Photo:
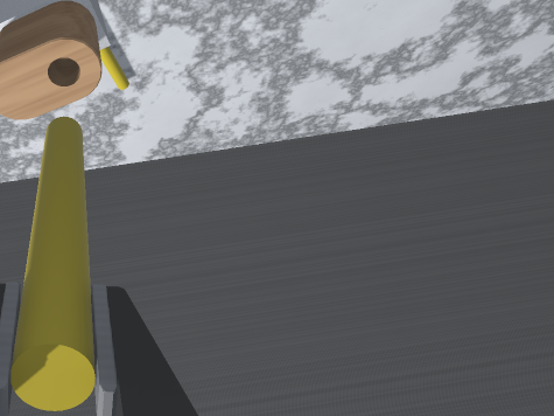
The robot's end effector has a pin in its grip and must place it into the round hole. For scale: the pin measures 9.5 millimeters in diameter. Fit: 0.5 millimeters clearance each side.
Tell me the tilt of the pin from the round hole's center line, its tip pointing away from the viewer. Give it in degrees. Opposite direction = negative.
15

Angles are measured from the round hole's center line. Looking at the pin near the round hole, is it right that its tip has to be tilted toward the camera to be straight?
Yes

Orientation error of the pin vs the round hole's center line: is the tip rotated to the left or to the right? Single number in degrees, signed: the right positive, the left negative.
1

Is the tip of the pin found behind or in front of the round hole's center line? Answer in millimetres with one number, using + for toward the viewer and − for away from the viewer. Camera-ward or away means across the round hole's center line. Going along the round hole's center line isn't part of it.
0
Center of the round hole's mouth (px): [64, 72]
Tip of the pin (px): [64, 133]
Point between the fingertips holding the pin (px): [55, 297]
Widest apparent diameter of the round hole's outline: 33 px
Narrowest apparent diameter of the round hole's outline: 29 px
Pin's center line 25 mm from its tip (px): [62, 176]
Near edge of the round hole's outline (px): [64, 57]
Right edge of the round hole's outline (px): [80, 72]
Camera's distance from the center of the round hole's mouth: 15.5 cm
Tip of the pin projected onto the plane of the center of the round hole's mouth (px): [64, 72]
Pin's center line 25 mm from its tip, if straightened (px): [64, 201]
